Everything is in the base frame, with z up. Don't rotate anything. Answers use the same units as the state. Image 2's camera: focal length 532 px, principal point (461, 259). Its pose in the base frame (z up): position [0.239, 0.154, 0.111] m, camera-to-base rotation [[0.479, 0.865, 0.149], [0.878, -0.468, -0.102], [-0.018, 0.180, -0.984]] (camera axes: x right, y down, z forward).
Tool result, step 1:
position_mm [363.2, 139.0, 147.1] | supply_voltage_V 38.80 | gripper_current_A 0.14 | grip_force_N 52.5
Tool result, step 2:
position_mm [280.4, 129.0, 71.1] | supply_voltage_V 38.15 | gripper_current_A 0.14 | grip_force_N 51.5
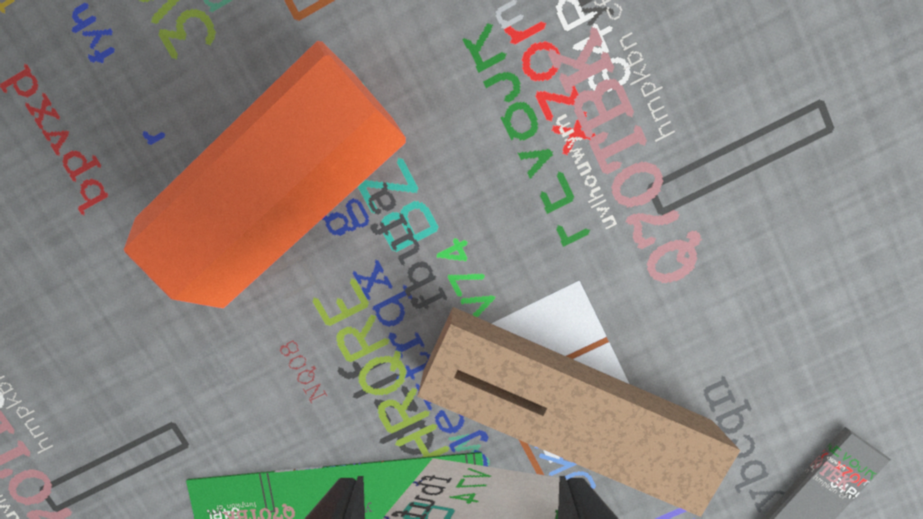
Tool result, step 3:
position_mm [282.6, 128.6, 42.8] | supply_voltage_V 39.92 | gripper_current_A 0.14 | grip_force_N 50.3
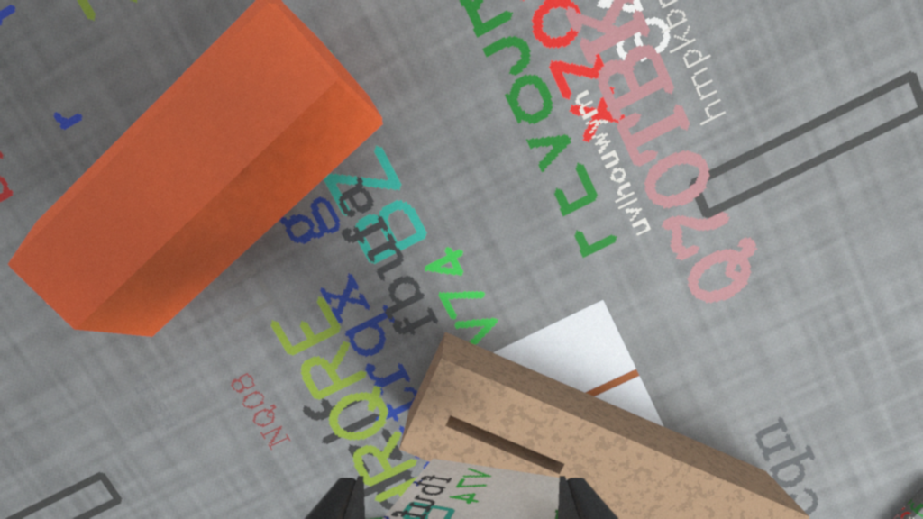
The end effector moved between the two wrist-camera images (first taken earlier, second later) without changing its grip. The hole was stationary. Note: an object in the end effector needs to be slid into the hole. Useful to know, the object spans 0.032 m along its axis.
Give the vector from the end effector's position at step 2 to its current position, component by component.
[2.2, -0.4, -28.3]

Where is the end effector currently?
[282.6, 128.6, 42.8]

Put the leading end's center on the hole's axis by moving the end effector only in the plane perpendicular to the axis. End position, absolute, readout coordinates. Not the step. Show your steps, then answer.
Now at [282.6, 128.6, 42.8]
Move by [1.5, 1.3, 0.0]
x: 282.6 + 1.5 = 284.1
y: 128.6 + 1.3 = 129.9
z: 42.8 + 0.0 = 42.8
So: [284.1, 129.9, 42.8]

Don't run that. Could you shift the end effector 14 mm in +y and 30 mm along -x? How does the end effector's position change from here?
[-30.0, 14.0, 0.0]
